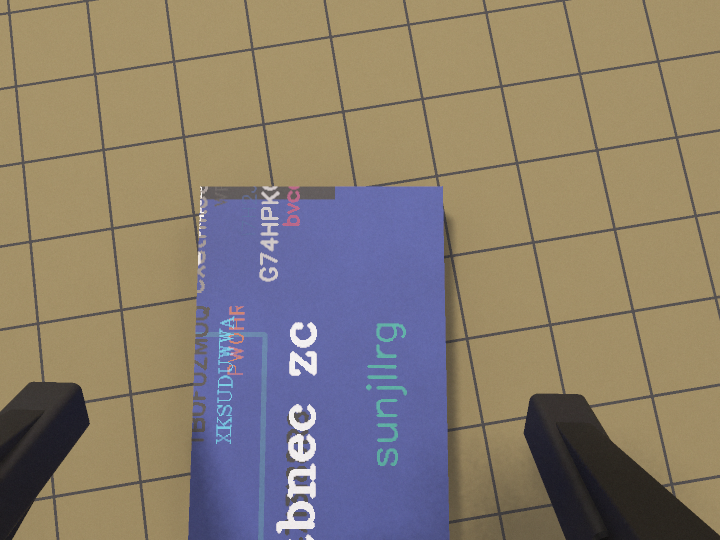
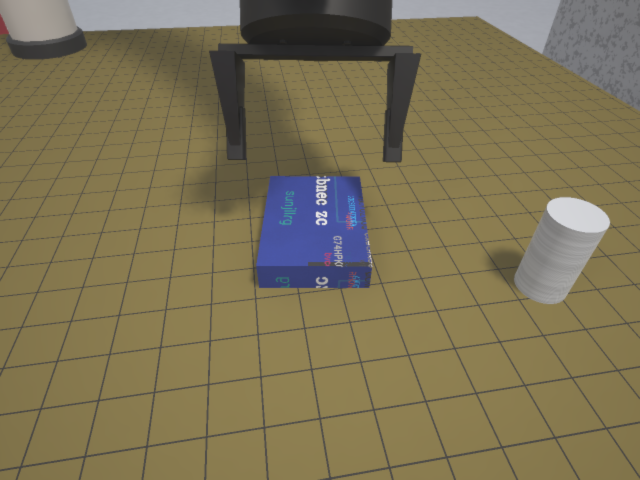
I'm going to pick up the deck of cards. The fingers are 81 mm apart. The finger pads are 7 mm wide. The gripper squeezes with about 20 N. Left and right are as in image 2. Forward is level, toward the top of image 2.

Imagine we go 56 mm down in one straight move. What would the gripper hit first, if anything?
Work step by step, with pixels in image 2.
Path of the gripper's tip: (314, 160) to (314, 233)
Height above the table: 53 mm to -3 mm
After 52 mm, a finger hits the table at (386, 228).
Answer: The table
